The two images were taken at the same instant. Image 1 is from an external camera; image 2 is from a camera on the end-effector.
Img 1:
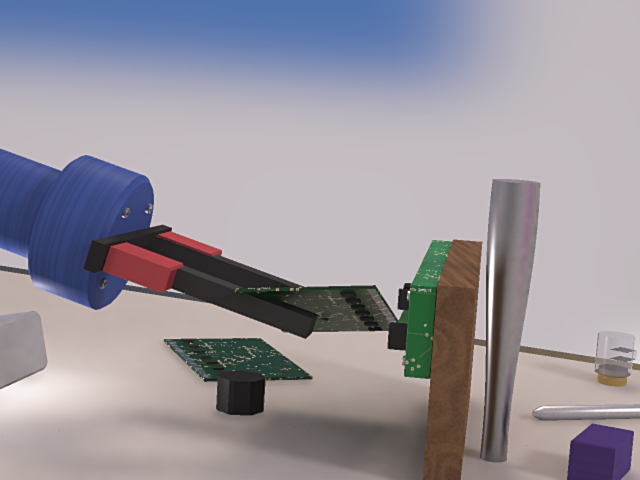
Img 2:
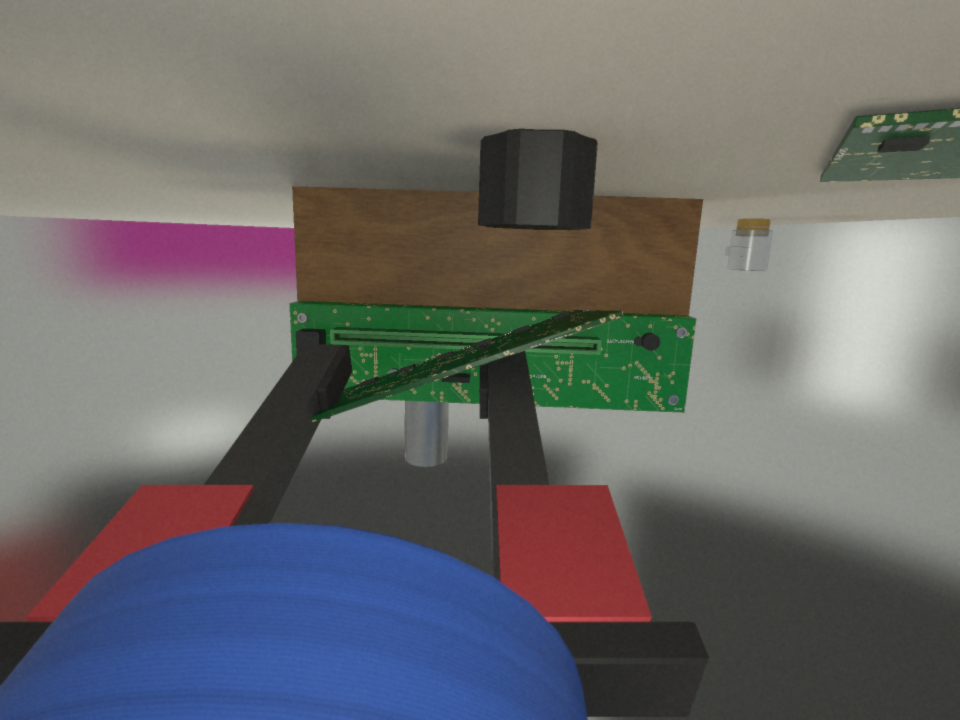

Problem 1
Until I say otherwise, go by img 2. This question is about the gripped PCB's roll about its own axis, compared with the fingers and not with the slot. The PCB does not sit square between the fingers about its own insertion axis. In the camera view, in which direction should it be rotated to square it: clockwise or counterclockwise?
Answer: Clockwise
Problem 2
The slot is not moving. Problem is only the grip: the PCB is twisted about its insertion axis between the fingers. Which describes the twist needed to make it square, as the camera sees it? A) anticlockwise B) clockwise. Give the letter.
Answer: B
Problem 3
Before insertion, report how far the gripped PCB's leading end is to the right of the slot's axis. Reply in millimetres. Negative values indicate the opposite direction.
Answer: -5.4
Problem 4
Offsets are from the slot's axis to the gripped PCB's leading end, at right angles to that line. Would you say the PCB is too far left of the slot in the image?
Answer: Yes
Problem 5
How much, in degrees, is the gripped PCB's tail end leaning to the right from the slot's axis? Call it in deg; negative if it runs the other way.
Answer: 2
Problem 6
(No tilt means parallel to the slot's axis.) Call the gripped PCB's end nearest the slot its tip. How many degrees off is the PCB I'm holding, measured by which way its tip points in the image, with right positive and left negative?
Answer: -2°
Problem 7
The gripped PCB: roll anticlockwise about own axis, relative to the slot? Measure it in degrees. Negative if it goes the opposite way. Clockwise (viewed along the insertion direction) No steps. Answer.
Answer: 21
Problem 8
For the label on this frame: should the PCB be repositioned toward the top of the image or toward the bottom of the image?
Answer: Top
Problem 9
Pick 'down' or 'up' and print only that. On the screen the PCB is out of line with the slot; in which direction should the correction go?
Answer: up
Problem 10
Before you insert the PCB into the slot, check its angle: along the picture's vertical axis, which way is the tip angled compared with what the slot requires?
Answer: Down
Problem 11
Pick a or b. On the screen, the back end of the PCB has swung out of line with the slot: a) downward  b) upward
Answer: b
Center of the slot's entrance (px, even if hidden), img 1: (402, 317)
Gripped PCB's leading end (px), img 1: (390, 309)
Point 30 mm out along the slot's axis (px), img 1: (338, 311)
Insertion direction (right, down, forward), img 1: [0.99, 0.08, -0.13]
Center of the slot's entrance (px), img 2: (464, 342)
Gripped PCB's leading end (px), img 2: (449, 355)
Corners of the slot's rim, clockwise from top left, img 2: (339, 334), (591, 344), (591, 350), (339, 340)
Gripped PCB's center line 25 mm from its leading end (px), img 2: (444, 362)
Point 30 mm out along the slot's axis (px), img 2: (458, 358)
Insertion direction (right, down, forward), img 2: [0.04, -0.21, 0.98]
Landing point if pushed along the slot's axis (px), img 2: (450, 352)
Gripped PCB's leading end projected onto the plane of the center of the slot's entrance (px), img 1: (401, 310)
